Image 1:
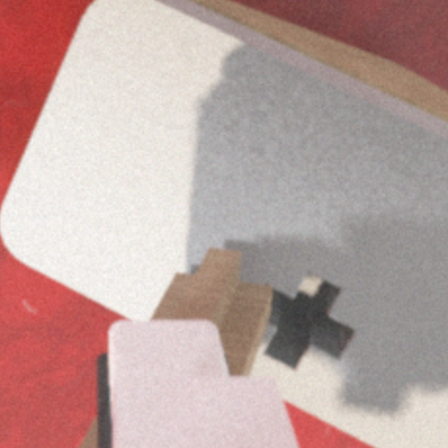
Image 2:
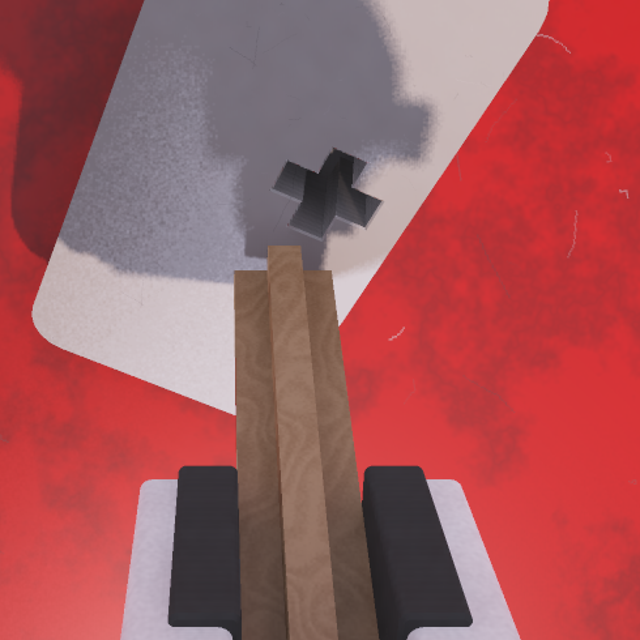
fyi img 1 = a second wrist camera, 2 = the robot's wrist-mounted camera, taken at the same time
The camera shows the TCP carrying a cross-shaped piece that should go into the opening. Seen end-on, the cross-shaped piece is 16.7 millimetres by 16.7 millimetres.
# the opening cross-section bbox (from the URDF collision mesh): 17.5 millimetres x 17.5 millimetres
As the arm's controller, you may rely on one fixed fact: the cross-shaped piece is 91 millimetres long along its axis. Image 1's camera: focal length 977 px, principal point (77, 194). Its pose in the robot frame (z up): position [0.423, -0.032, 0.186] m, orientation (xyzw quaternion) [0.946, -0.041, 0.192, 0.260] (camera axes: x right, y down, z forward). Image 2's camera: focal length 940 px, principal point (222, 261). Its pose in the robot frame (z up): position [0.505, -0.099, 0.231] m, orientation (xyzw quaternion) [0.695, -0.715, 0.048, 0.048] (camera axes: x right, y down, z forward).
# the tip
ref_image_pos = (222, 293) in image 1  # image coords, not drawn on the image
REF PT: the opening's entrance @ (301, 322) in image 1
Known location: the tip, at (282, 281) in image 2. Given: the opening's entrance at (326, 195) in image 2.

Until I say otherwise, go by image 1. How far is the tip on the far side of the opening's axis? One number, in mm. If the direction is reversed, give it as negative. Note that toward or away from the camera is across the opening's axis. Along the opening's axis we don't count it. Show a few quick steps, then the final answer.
Image 1: tip at (222, 293), opening at (301, 322)
Image 2: tip at (282, 281), opening at (326, 195)
Let g be the gap along the axis, d the offset away from image 1's camera, and s the offset to the right in image 1
s ≈ -14.3 mm
In image 1 it looks -2.9 mm out along the axis: 0.36 g + 0.93 d + 0.1 s = -2.9
In image 2 it looks 15.5 mm out along the axis: 0.56 g + 0.11 d - 0.82 s = 15.5
Solving: g = 7.6 mm, d = -4.5 mm
Answer: -4.5
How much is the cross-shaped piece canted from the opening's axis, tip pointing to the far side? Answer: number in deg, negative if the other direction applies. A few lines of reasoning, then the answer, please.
If it were straight, the cross-shaped piece would be seen about 21° from end-on
It's seen about 30° from end-on
Its tail end leans 30 - 21 = 9° to the far side, so its tip points to the near side
Answer: -9
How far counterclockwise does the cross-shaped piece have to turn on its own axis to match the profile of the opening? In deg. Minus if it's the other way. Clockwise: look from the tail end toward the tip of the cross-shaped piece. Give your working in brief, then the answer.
Across its tip, its midline runs from (175, 285) to (271, 300)
Matched to the opening, that would run from (179, 270) to (266, 315)
So it's rolled about 22° counterclockwise
Answer: -22
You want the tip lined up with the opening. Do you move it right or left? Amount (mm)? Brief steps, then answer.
Tip at (222, 293), opening at (301, 322)
Gap along the axis ≈ 7.5 mm
Pushed straight in, it lands at (227, 279)
Its miss has a component of 81.9 px left
Scale that way ≈ 5.72 px/mm
Offset = 81.9 / 5.72 = 14.3 mm
Answer: Right, 14.3 mm
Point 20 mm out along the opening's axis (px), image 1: (295, 367)
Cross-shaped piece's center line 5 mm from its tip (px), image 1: (216, 306)
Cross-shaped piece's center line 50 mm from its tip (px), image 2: (300, 537)
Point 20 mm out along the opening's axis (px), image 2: (319, 268)
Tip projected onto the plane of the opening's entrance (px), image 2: (285, 255)
